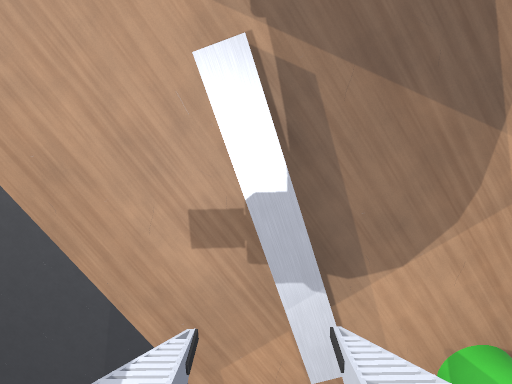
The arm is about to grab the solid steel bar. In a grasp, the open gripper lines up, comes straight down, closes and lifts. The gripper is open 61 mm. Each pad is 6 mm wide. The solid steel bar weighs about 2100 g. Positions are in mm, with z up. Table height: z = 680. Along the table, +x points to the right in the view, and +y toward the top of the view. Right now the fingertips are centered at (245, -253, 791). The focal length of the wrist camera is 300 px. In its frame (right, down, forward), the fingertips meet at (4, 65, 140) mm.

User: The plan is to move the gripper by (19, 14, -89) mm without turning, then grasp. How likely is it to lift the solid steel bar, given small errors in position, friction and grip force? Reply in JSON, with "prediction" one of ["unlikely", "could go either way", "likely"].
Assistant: {"prediction": "could go either way"}
